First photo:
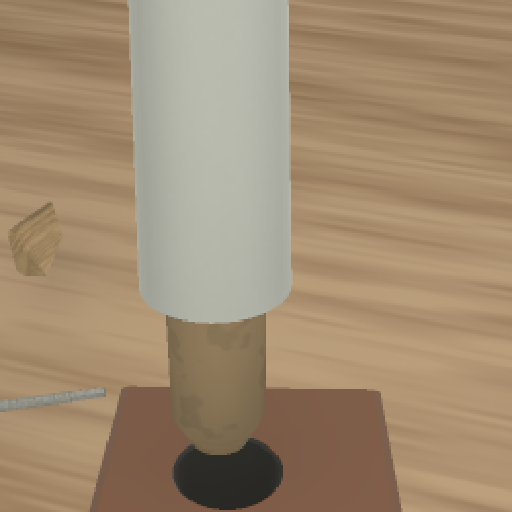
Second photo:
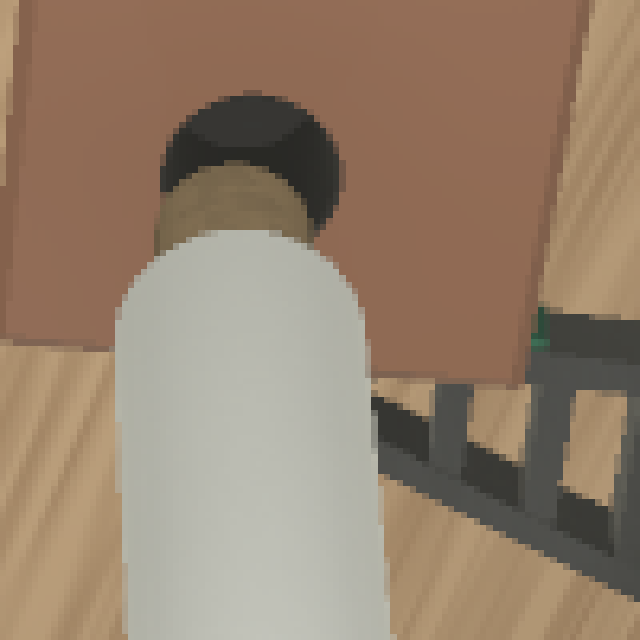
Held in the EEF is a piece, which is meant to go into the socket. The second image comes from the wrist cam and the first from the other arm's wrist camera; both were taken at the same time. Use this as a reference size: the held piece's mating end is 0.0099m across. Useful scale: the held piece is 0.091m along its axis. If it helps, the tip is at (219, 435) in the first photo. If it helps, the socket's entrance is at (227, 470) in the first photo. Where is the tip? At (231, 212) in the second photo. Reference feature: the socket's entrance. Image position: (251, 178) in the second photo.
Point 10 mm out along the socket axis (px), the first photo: (226, 396)
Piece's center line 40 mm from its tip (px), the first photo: (210, 61)
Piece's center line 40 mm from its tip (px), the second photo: (252, 533)
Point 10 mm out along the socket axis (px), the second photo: (257, 242)
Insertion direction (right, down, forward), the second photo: [-0.06, -0.40, 0.92]
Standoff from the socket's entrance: 3.7 mm
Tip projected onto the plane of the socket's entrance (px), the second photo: (229, 190)
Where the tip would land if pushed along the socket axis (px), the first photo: (219, 461)

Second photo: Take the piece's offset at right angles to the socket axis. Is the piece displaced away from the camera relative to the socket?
Yes

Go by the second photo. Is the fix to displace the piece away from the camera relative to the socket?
No
